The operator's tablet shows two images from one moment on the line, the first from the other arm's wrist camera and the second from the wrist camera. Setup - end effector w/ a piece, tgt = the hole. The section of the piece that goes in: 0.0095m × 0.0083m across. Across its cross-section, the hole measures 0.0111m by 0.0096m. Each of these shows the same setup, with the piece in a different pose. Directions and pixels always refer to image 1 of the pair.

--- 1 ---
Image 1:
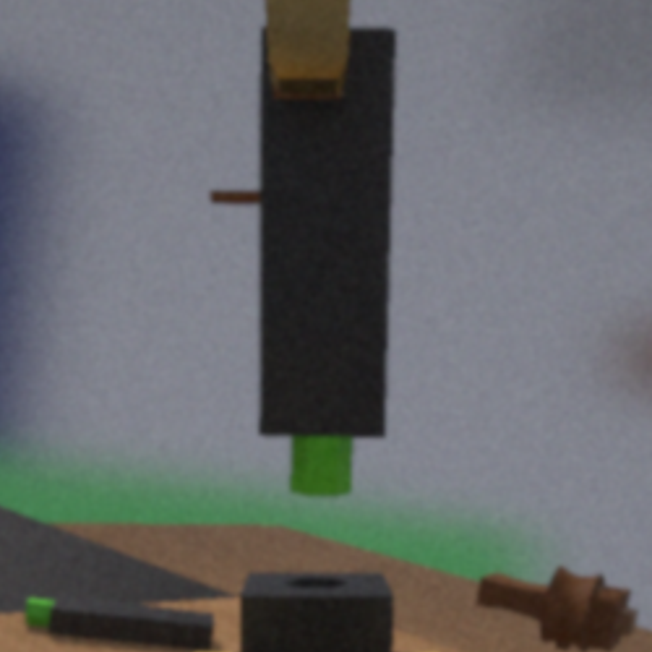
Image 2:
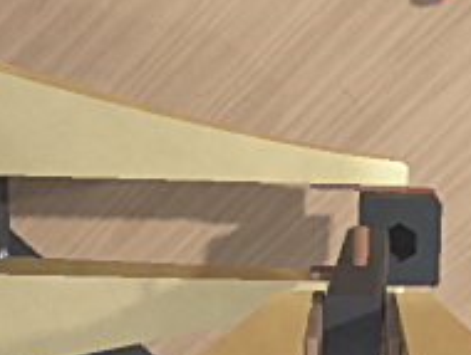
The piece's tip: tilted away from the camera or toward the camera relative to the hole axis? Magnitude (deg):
2° away
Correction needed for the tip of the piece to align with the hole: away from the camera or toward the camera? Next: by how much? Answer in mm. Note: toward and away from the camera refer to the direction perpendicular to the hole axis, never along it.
8 mm away
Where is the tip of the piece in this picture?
(320, 493)
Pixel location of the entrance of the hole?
(316, 583)
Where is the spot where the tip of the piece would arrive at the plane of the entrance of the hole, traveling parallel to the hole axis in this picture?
(320, 592)
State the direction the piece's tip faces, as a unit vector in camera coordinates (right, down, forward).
[-0.01, 0.99, 0.15]
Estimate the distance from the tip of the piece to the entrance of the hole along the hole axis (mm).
15

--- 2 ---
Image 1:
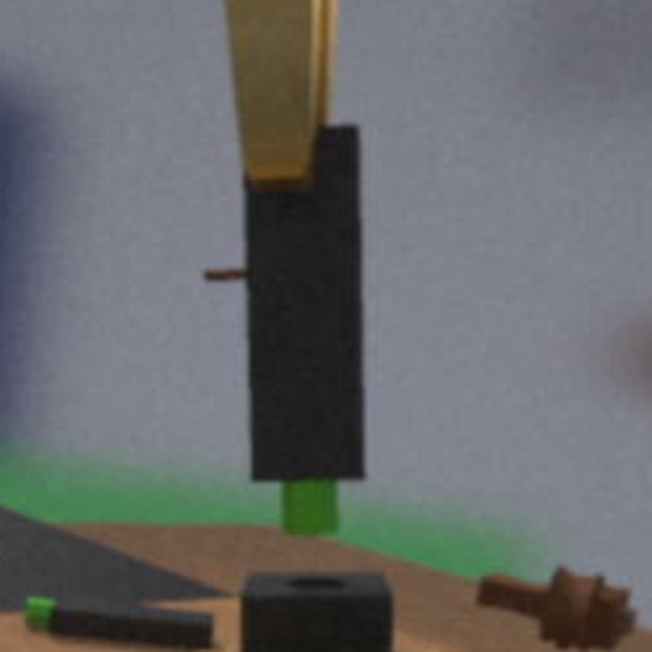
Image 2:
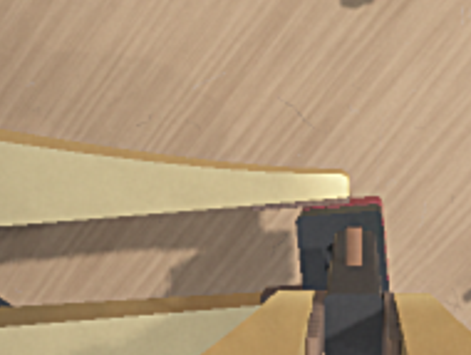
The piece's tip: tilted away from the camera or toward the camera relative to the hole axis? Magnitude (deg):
2° toward
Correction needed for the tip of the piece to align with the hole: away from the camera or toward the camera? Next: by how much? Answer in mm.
4 mm toward
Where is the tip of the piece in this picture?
(310, 533)
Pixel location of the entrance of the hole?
(316, 583)
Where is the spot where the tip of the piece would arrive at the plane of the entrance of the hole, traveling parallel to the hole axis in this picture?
(310, 579)
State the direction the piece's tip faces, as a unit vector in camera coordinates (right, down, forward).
[0.02, 1.00, 0.08]
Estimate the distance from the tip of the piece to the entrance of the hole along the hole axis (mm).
8

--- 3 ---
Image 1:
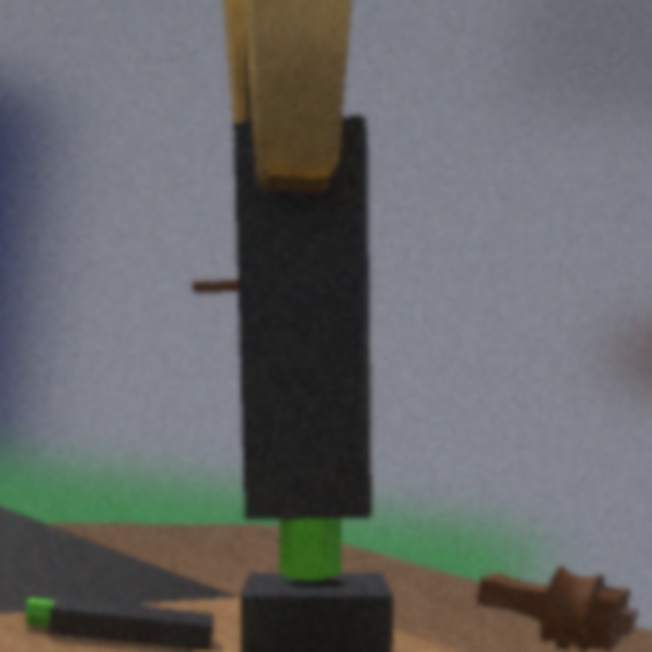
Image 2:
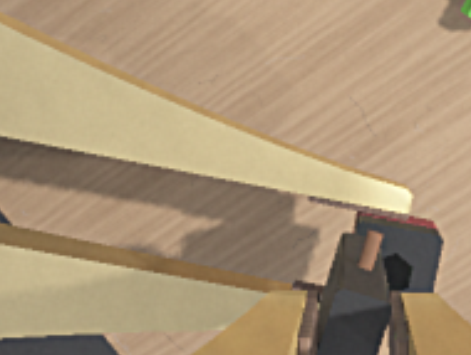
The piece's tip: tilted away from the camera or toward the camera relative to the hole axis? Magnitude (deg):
0°
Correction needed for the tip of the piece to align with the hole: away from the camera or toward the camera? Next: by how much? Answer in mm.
11 mm away
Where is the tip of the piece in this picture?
(310, 574)
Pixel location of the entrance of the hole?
(316, 583)
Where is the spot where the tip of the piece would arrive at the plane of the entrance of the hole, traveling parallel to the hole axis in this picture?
(310, 595)
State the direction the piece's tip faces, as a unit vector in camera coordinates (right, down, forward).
[0.02, 0.99, 0.11]
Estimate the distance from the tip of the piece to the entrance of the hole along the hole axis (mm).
3

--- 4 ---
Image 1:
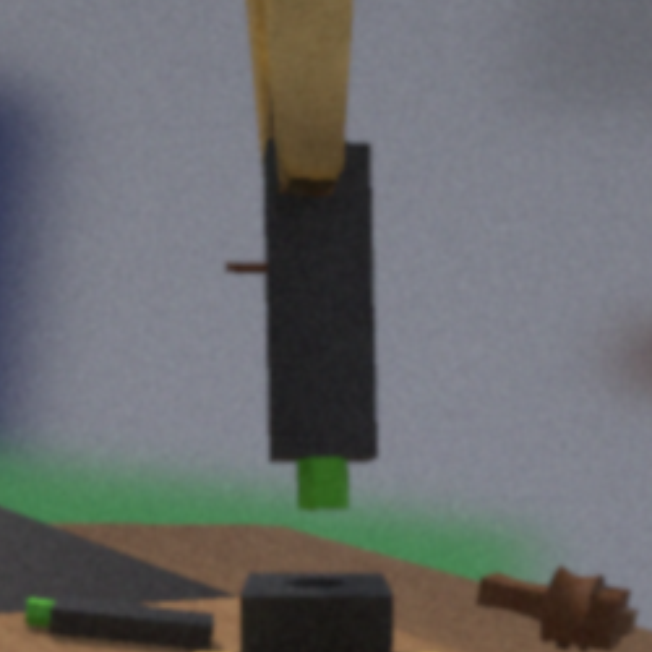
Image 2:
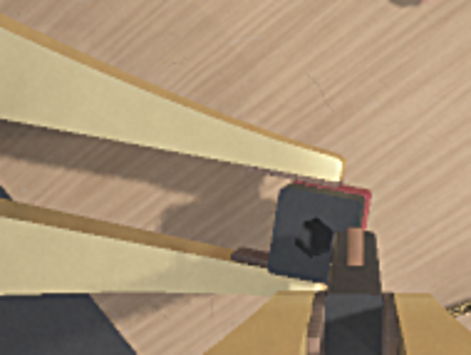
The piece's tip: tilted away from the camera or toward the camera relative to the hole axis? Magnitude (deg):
8° toward
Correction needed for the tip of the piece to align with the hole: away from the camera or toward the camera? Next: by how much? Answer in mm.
13 mm toward
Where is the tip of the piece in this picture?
(323, 509)
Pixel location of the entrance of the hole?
(316, 583)
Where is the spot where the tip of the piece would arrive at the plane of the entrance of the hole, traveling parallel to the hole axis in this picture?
(323, 570)
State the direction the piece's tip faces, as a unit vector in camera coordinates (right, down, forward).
[0.02, 1.00, -0.02]
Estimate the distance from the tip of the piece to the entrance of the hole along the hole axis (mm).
11
